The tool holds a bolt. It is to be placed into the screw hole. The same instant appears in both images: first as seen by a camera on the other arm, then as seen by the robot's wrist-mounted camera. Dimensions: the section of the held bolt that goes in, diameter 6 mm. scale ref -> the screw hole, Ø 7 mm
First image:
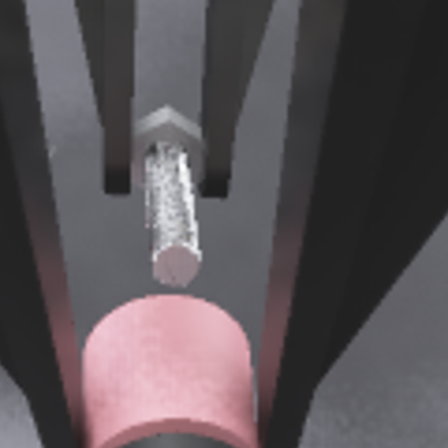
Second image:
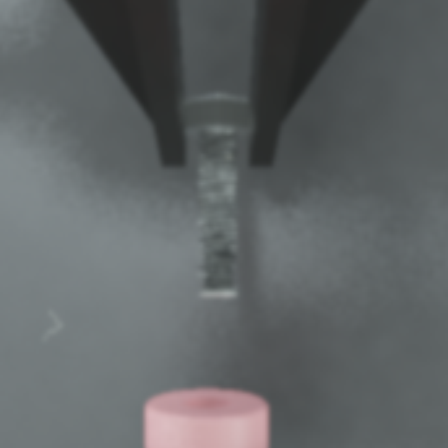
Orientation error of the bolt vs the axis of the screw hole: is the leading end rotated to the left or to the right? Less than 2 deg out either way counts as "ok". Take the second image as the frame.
ok
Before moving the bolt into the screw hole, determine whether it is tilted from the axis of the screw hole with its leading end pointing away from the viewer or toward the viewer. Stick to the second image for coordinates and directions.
Toward
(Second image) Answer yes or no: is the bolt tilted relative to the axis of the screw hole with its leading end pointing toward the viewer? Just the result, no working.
Yes
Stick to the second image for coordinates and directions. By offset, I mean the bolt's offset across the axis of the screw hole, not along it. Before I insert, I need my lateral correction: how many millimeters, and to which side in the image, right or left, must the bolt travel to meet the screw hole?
1.8 mm, left
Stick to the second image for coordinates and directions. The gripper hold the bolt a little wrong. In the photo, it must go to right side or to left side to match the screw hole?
Left side
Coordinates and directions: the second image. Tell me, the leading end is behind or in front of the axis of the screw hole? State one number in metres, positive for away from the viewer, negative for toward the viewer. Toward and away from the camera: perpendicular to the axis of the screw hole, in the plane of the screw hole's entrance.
0.0004
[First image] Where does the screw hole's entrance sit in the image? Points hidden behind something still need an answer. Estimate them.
x=166, y=360
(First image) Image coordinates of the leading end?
x=176, y=266
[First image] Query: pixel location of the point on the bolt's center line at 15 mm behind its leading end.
x=169, y=198
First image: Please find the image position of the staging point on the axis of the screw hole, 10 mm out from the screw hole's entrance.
x=163, y=298
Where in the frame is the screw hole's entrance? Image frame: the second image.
x=206, y=402
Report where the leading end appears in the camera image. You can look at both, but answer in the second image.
x=218, y=295
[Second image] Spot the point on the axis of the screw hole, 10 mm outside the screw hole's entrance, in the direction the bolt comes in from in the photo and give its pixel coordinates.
x=206, y=337
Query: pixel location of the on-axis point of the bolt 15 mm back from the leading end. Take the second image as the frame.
x=217, y=193
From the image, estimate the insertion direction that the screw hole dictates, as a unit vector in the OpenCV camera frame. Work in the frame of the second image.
[0.00, 0.99, 0.17]
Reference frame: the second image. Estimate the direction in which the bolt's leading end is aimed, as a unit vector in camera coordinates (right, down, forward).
[0.01, 1.00, 0.05]
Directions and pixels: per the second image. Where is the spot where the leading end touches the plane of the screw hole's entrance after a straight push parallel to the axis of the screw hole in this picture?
x=218, y=402
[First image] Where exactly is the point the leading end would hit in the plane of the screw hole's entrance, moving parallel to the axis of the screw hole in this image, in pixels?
x=182, y=363
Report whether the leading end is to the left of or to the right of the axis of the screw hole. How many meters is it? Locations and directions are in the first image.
Right, 0.0017 m
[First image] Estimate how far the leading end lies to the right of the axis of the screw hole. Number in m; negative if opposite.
0.0017
